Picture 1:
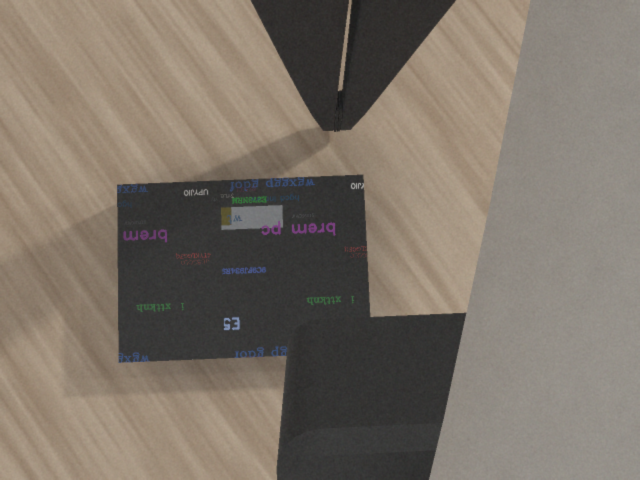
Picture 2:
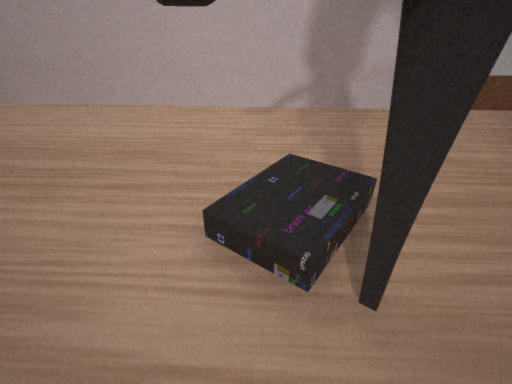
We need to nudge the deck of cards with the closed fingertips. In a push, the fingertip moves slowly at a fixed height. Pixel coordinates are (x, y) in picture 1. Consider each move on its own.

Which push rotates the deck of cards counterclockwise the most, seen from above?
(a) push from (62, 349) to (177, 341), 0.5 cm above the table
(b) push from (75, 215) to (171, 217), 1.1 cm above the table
(a)

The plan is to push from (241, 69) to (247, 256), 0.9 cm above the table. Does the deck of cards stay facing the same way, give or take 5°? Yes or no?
Yes

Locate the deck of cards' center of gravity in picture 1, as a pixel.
(247, 267)
